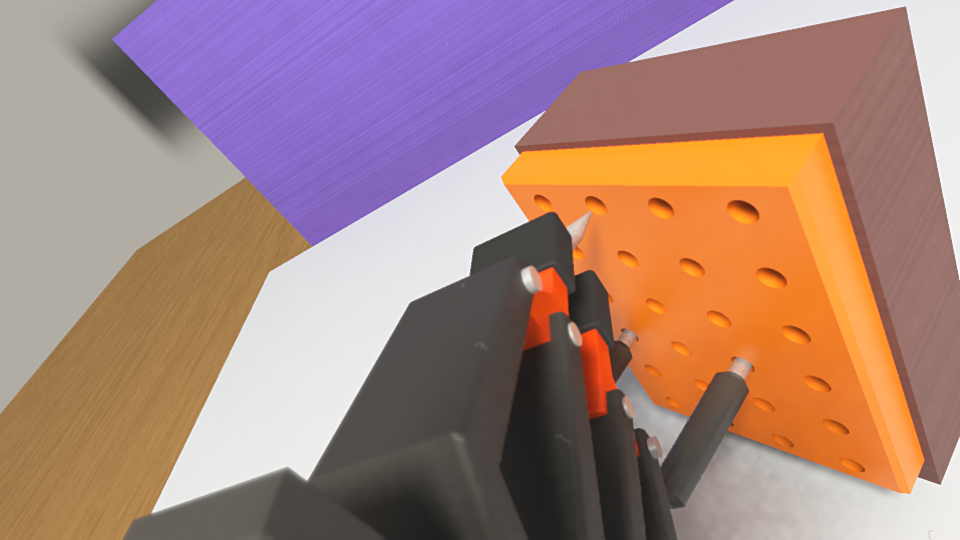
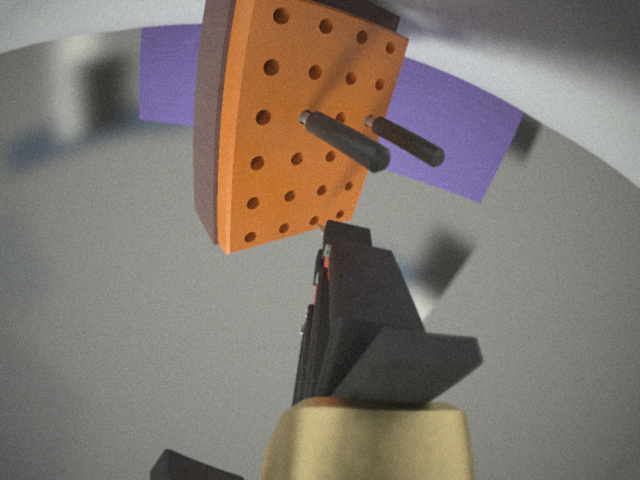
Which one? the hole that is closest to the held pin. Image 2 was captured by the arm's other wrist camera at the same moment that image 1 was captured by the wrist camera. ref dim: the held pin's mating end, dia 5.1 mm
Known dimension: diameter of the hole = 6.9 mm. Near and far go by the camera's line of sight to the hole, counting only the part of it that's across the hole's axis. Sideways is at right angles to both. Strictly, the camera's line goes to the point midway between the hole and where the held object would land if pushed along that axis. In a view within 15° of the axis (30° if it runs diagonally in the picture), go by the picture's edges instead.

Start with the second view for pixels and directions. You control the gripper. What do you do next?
It's lined up and straight, so guide it straight in.

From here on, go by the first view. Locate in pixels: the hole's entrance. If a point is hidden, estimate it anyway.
(596, 205)

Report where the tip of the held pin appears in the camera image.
(590, 212)

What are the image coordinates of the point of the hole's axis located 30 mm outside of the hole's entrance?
(530, 289)

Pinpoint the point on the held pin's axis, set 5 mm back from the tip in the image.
(580, 226)

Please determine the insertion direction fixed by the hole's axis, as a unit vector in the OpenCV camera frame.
[0.60, -0.72, 0.34]

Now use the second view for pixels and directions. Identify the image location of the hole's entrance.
(314, 220)

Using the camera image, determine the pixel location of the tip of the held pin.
(317, 223)

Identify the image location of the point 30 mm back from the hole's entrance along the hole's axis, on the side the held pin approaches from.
(347, 253)

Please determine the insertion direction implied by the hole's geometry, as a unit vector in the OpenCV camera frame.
[-0.57, -0.61, 0.55]

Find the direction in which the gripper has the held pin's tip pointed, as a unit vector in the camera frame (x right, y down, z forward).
[-0.57, -0.61, 0.55]

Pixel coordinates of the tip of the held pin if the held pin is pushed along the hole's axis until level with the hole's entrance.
(314, 220)

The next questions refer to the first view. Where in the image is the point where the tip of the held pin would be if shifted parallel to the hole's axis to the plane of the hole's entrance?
(596, 205)
